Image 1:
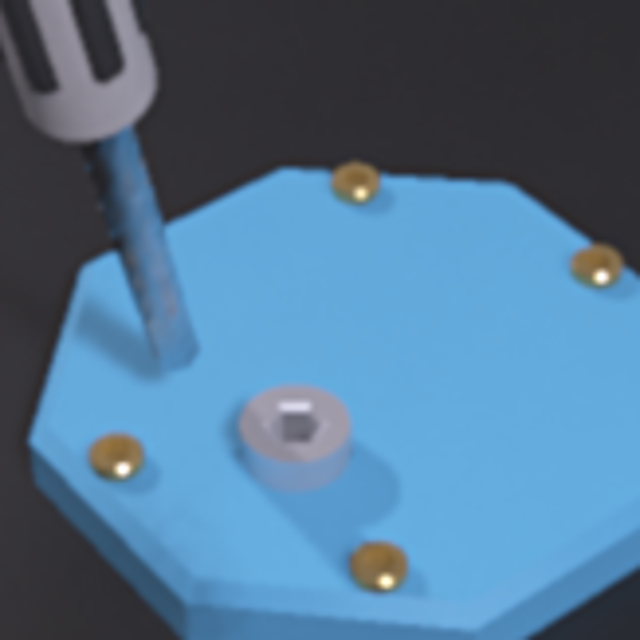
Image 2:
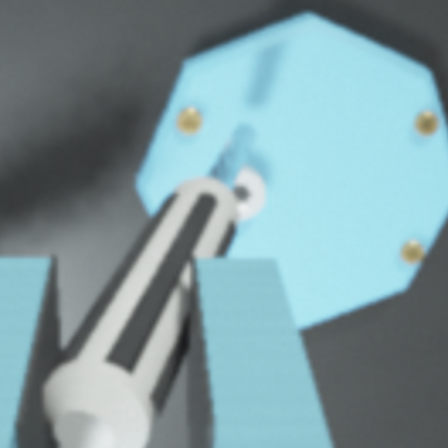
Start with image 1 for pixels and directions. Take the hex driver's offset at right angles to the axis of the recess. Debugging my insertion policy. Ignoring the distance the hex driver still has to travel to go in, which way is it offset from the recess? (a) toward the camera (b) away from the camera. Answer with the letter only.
b
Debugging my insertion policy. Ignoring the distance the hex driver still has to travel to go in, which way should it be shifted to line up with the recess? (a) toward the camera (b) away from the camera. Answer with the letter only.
a
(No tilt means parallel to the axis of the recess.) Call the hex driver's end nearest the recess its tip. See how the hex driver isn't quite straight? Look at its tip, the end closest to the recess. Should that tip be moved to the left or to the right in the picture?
Left
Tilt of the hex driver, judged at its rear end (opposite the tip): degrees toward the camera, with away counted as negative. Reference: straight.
13°
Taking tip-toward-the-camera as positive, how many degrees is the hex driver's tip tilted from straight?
-13 degrees
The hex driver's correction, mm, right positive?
13 mm
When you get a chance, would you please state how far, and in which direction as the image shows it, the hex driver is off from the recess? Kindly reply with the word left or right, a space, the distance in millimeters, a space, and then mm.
left 13 mm
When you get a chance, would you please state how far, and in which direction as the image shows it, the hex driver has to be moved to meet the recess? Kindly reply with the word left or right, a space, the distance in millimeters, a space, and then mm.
right 13 mm
